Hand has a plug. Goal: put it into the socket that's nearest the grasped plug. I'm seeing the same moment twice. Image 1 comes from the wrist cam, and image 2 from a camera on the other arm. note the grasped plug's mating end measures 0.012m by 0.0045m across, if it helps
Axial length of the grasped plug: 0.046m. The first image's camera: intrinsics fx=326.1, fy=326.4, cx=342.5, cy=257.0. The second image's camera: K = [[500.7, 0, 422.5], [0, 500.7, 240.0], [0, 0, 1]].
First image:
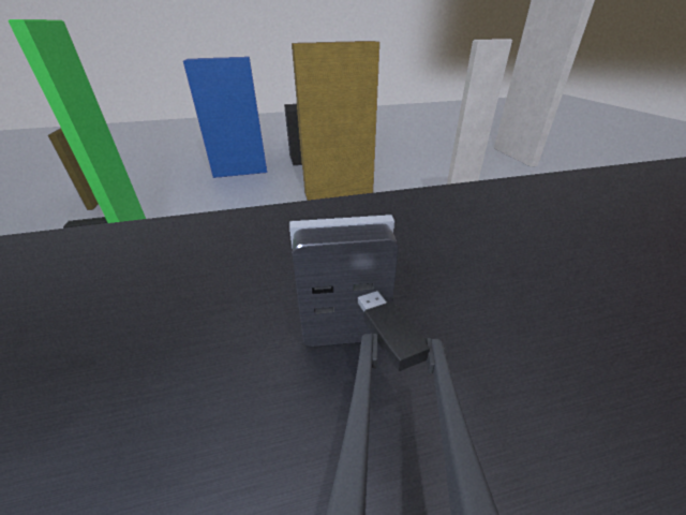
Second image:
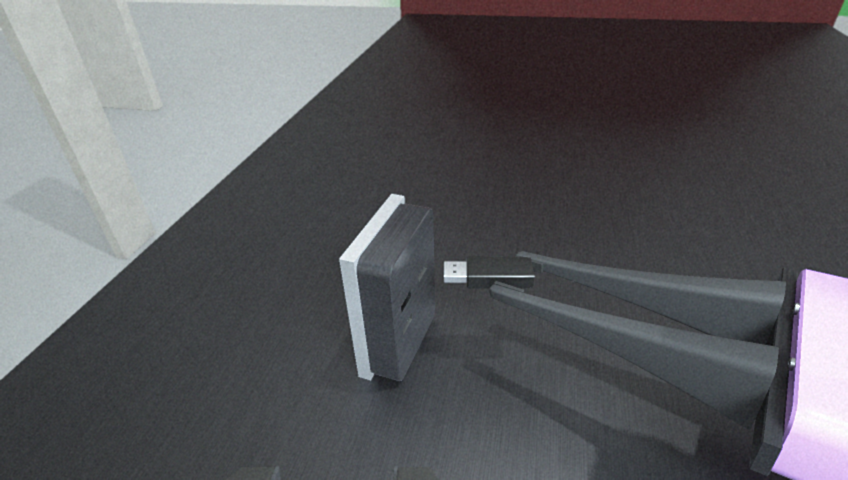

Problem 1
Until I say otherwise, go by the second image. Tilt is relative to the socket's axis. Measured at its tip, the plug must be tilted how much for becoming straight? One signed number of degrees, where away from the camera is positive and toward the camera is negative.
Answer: +12.7°
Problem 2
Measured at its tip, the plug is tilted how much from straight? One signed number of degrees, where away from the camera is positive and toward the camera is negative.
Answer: -12.7°
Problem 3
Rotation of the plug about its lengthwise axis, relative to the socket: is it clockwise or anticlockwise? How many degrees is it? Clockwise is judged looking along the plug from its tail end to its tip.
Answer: Anticlockwise, 0.2°
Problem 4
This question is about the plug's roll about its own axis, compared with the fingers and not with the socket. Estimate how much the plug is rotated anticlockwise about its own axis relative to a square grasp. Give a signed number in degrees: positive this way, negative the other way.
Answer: 0.6
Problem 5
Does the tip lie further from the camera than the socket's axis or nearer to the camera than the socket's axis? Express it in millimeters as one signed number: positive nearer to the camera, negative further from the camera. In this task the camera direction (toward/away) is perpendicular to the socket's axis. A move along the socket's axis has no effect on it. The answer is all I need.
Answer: 1.8
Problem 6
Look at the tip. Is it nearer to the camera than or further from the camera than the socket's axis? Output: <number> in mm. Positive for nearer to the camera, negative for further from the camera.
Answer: 1.8
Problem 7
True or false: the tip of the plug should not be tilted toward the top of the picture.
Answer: False
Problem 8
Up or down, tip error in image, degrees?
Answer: Down 12.0°
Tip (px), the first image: x=367, y=296
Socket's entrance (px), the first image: x=363, y=286
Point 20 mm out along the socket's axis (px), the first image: x=369, y=311
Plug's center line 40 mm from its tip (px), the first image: x=407, y=350
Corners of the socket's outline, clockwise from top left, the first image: x=353, y=284, x=374, y=282, x=373, y=289, x=353, y=290
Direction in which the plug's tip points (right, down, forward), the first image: [-0.40, -0.52, 0.75]
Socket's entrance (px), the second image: x=422, y=271
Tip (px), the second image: x=444, y=271
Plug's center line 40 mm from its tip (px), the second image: x=520, y=272
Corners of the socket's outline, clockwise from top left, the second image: x=426, y=261, x=426, y=268, x=418, y=282, x=418, y=275
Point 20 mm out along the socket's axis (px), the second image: x=458, y=279
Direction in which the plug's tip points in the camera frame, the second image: [-1.00, 0.00, 0.07]
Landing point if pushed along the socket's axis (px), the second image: x=422, y=267
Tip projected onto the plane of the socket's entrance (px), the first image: x=364, y=282
